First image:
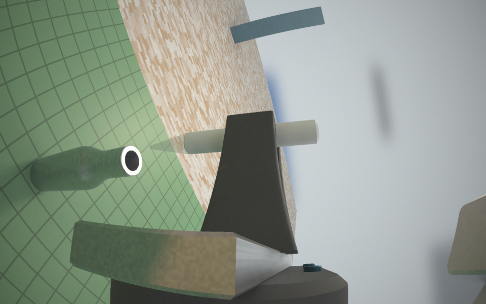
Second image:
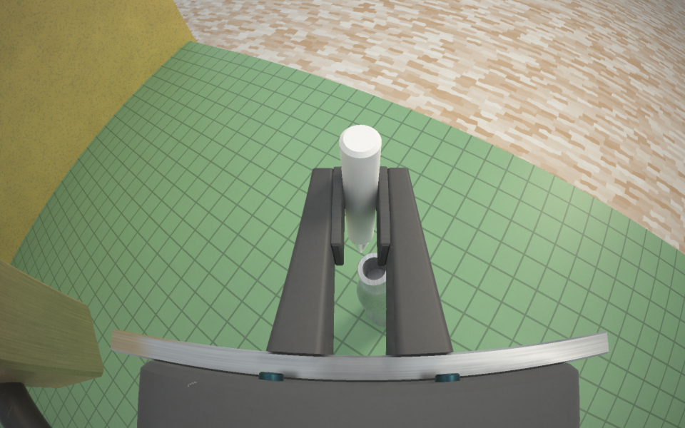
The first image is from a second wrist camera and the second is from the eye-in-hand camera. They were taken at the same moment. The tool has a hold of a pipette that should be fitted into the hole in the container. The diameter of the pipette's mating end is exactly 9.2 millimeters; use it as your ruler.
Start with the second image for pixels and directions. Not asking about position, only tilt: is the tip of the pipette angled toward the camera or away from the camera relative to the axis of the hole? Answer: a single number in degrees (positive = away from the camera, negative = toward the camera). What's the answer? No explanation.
+2
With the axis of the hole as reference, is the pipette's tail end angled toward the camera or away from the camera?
Toward
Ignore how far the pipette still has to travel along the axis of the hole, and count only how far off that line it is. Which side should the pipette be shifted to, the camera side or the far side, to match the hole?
The camera side, 4.2 mm.
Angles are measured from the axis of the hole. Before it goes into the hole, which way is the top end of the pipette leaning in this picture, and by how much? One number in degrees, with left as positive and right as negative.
-7°
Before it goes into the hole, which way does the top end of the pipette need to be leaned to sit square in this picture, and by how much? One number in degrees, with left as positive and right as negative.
7°
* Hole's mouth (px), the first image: x=132, y=160
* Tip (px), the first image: x=151, y=147
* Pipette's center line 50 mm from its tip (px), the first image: x=255, y=136
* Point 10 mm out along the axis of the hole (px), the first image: x=145, y=158
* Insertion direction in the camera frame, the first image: [-0.94, 0.13, 0.32]
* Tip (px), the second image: x=360, y=250
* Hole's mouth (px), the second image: x=374, y=268
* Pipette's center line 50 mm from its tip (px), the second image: x=360, y=192
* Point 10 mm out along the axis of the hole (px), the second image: x=372, y=262
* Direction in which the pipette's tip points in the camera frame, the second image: [0.04, 0.45, 0.89]
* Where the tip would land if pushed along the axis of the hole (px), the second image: x=364, y=262
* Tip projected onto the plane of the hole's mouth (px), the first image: x=127, y=151
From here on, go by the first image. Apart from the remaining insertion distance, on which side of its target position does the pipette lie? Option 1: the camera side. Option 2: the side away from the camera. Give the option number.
1
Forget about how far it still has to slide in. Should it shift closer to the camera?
No
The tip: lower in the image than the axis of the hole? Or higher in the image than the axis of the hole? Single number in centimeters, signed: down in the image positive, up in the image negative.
-0.49
